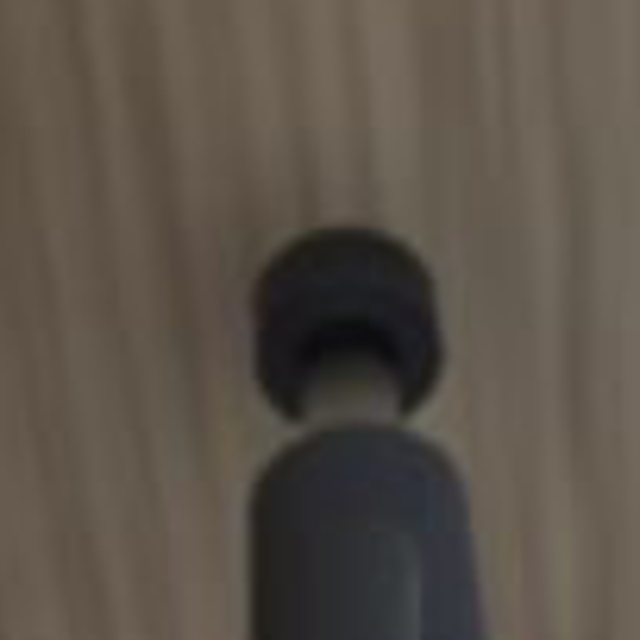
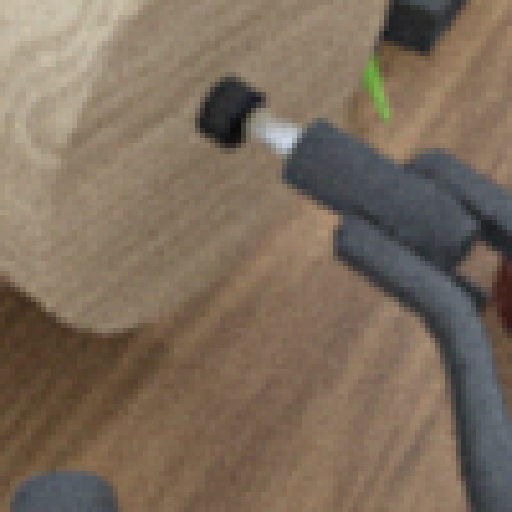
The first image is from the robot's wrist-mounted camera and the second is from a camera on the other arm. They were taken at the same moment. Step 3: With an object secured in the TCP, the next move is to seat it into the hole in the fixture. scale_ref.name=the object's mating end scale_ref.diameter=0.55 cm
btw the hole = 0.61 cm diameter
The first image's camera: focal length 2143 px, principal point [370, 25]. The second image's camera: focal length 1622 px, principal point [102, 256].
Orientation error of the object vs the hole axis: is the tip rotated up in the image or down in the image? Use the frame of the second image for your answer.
down
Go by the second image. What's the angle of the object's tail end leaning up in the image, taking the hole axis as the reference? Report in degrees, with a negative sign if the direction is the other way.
2
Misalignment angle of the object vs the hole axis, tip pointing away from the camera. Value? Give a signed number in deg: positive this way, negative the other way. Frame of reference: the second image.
-2
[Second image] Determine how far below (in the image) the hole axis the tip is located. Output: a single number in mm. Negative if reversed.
-0.9
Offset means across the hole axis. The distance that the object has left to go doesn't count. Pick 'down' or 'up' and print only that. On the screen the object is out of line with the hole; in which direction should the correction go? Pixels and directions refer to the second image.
down
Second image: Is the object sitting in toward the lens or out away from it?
out
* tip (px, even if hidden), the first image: [349, 380]
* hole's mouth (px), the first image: [349, 359]
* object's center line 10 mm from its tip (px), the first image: [357, 496]
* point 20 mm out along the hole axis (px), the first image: [366, 597]
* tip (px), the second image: [249, 118]
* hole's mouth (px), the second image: [243, 121]
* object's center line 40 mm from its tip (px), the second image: [459, 243]
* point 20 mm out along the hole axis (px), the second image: [341, 184]
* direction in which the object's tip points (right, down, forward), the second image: [-0.75, -0.50, 0.43]
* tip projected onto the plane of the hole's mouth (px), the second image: [248, 118]
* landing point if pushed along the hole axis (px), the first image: [349, 377]
